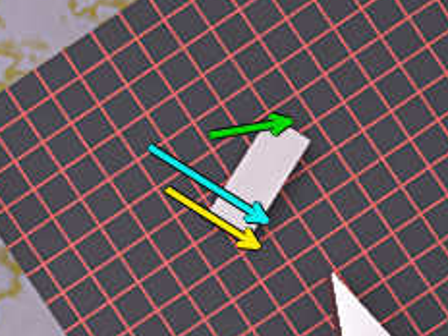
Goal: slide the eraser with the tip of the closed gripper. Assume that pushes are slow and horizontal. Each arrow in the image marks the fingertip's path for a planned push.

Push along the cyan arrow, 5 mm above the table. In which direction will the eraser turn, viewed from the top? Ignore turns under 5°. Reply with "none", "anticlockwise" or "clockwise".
anticlockwise
